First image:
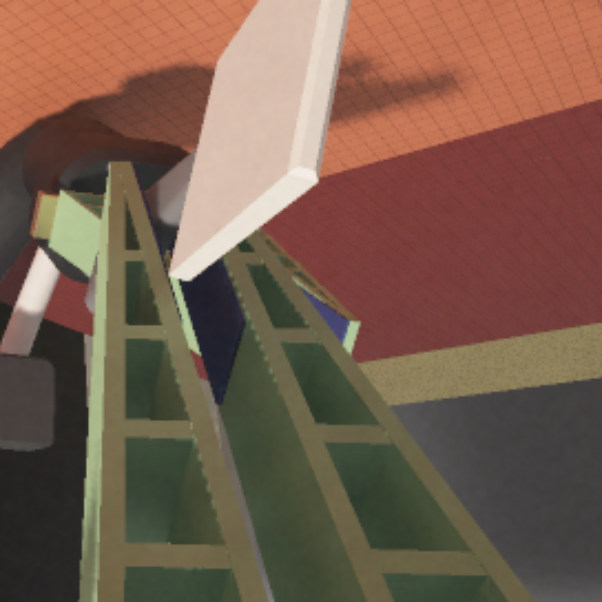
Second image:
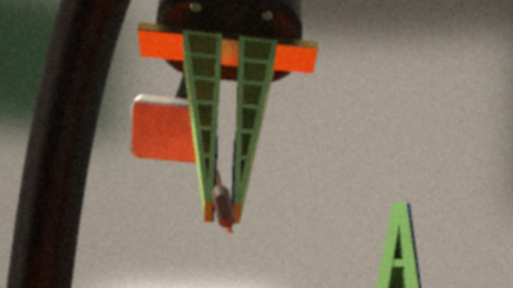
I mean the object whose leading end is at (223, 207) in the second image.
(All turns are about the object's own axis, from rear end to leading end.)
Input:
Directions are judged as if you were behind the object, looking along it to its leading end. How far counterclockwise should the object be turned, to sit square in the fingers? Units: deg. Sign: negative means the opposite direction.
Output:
16

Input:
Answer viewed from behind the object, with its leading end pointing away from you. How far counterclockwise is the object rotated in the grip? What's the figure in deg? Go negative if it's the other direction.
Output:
-16

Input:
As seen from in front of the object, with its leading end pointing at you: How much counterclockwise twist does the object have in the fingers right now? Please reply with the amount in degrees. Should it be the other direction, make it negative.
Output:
16

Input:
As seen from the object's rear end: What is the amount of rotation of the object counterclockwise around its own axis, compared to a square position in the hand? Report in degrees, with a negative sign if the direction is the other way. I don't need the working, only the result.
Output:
-16
